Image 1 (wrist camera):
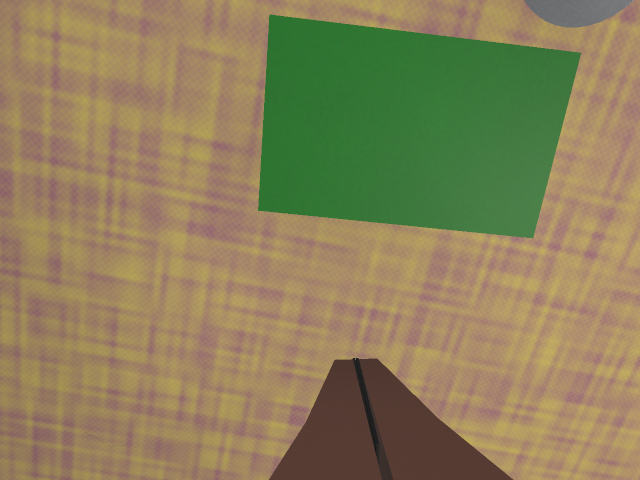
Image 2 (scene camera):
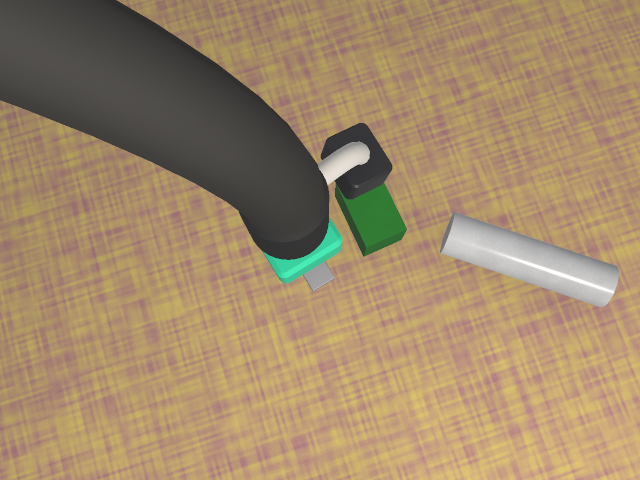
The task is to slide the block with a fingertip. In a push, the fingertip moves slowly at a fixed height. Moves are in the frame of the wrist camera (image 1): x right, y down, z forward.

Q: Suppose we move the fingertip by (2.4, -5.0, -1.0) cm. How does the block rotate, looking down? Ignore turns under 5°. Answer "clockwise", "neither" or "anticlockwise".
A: anticlockwise

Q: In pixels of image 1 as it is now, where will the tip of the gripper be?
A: (451, 195)

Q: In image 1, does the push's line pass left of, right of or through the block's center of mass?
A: Right of it

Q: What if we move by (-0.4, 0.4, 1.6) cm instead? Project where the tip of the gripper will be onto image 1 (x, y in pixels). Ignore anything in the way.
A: (338, 356)

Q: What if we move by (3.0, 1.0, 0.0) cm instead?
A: (455, 399)
